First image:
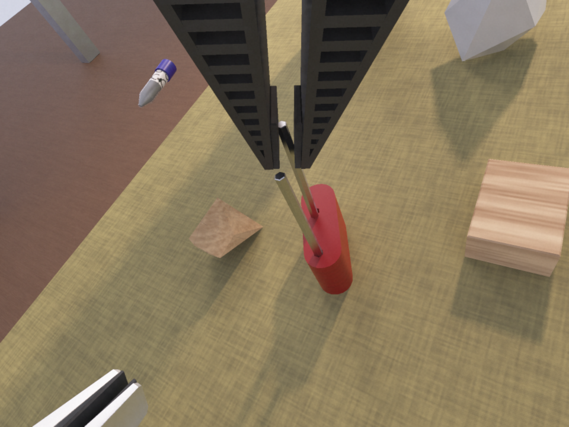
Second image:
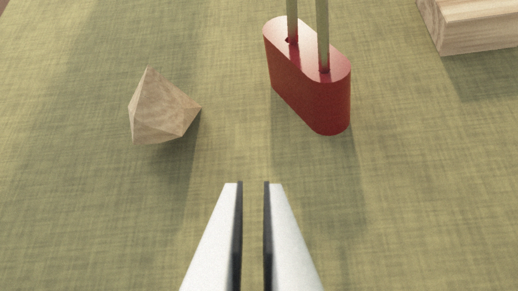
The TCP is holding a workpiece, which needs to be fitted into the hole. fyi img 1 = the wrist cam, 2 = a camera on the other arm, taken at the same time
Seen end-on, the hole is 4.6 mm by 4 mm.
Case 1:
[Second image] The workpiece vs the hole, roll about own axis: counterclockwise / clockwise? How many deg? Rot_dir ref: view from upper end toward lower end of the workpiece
Can't tell exactly from this view: probably between 7° clockwise and 24° counterclockwise. A closer look or another angle would help.

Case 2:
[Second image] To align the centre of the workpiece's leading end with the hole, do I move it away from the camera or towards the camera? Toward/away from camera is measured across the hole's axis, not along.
Away

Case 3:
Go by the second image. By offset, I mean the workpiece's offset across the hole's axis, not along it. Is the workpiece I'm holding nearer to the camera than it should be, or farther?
It's nearer than it should be.
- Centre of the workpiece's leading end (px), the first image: [314, 215]
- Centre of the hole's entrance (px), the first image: [315, 211]
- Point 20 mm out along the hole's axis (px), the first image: [304, 187]
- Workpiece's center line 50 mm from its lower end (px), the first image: [289, 146]
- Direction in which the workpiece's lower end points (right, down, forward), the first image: [0.27, 0.56, 0.79]
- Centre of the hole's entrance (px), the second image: [290, 39]
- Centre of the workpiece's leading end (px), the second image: [293, 42]
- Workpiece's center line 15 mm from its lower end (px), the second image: [292, 11]
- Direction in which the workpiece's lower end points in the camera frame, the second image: [0.09, 0.64, 0.76]
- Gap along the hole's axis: 0.2 mm
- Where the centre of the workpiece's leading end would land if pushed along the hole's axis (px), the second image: [293, 43]
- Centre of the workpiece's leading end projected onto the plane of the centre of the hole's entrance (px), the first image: [315, 215]

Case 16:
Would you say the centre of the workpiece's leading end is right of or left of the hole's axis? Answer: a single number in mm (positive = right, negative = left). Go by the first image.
-1.0
